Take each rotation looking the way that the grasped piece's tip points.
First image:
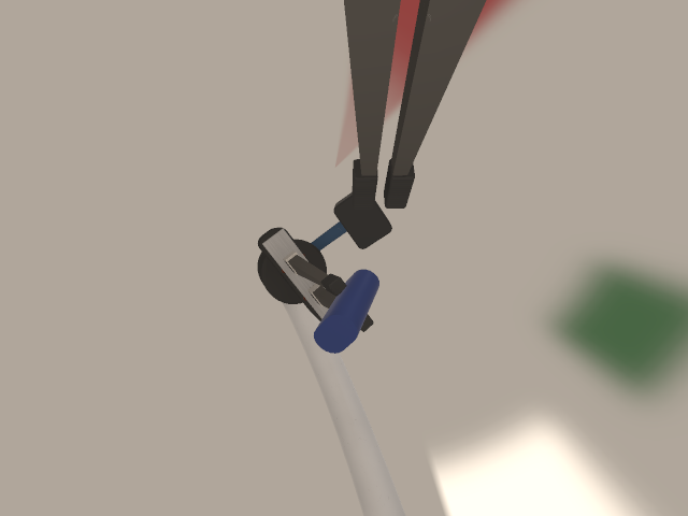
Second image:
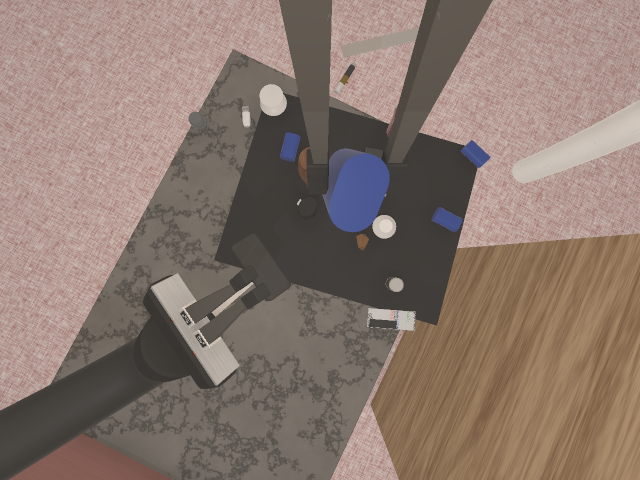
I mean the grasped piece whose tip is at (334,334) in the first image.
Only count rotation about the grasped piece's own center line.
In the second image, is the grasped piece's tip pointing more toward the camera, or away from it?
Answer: Away
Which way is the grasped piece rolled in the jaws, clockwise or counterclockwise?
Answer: Clockwise
